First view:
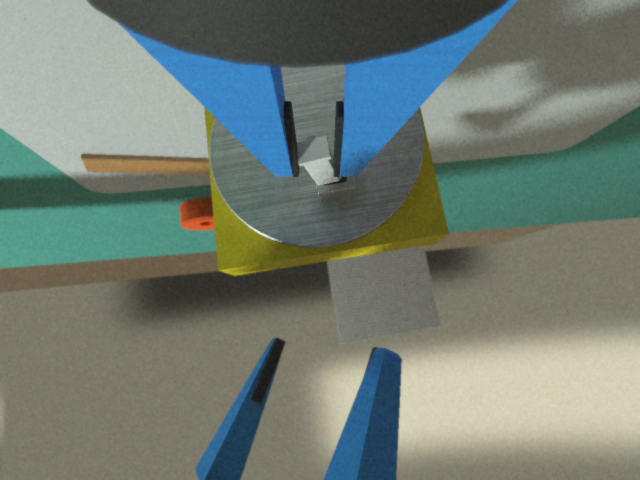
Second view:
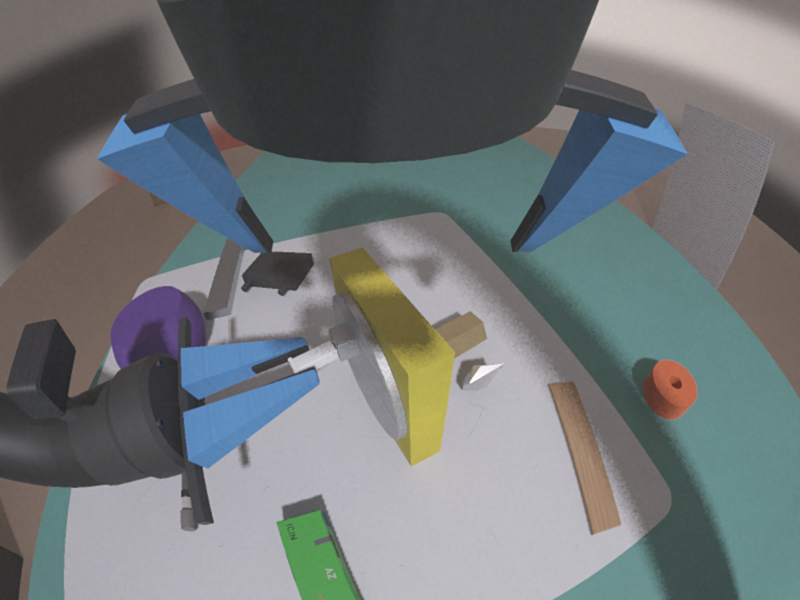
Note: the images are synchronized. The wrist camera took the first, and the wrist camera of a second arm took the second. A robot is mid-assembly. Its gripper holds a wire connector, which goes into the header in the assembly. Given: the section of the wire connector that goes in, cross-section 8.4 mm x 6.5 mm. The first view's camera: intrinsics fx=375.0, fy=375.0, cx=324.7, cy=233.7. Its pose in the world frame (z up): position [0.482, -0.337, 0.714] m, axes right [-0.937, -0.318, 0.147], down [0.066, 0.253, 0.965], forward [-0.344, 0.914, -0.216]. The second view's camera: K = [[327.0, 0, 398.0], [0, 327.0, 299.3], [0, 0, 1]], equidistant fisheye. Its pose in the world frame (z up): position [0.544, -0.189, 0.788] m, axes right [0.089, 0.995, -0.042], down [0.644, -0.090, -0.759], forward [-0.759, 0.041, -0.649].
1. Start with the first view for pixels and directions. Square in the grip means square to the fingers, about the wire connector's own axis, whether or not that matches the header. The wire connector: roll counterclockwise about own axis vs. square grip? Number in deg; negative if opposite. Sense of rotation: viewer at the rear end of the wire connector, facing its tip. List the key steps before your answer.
Across its tip, its midline runs from (316, 177) to (338, 172)
Square in the fingers, that would run from (316, 175) to (338, 174)
So it's rolled about 10° counterclockwise
=> +10

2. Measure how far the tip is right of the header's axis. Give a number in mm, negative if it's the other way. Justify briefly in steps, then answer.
Tip at (327, 175), header at (333, 174)
Gap along the axis ≈ 0.9 mm
Pushed straight in, it lands at (327, 176)
Its miss has a component of 6.6 px left
Scale that way ≈ 2.73 px/mm
Offset = 6.6 / 2.73 = 2.4 mm
=> -2.4

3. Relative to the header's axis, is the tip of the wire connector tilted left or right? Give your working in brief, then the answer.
Tip at (327, 175)
20 mm back along its center line: (315, 154)
If it were straight, that would be at (323, 152)
The difference has a component of 8.2 px left
At about 3.2 px/mm, that's 8.2 / 3.2 = 2.6 mm
Its rear end leans asin(2.6 / 20) = 7° that way, so its tip points right
=> right

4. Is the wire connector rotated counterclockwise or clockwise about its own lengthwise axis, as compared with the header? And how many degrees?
counterclockwise, 1°
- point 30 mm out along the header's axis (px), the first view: (328, 137)
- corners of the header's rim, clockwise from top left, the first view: (320, 168), (344, 164), (347, 181), (323, 185)
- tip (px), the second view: (334, 349)
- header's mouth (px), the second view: (334, 345)
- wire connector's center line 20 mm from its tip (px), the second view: (299, 366)
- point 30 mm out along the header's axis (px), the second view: (280, 366)
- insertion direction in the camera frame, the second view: [0.88, -0.33, 0.33]
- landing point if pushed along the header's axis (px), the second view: (336, 348)
